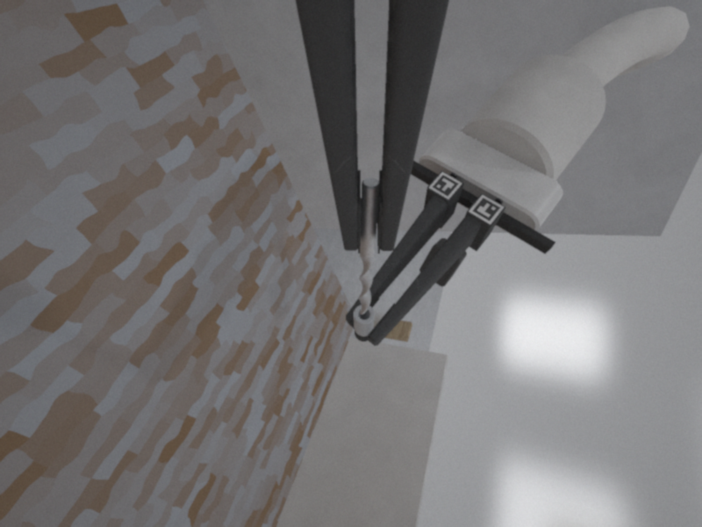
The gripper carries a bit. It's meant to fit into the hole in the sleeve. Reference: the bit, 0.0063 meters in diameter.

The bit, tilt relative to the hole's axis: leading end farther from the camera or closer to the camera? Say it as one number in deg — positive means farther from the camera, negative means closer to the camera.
-10

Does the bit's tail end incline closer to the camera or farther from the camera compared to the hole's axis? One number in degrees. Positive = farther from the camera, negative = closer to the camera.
+10

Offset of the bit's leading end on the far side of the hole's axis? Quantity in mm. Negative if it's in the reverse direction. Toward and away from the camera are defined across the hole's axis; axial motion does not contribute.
-1.6

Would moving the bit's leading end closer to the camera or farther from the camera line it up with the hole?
Farther
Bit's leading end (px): (364, 310)
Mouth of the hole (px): (364, 313)
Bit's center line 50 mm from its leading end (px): (367, 243)
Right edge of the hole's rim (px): (370, 314)
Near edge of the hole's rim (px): (363, 319)
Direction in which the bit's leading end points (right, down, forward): [0.00, 0.65, 0.76]
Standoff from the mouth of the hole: 9.3 mm
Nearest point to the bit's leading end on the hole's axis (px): (364, 307)
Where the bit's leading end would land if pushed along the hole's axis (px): (363, 316)
